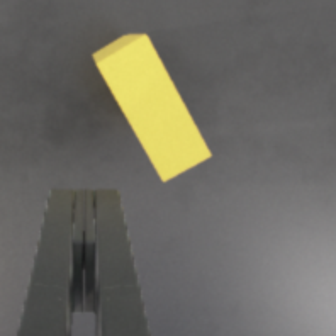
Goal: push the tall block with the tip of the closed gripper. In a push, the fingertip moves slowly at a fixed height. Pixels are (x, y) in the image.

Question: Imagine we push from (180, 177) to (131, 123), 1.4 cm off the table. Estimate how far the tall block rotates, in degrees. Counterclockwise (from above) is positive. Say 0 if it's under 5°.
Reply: -33
